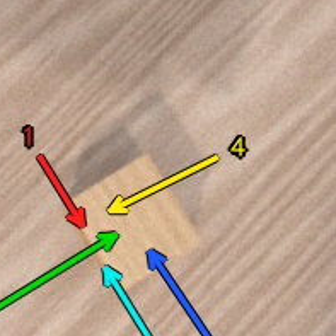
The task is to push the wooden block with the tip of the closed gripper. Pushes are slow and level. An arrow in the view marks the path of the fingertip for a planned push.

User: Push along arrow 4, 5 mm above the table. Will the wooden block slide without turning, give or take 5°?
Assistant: No.
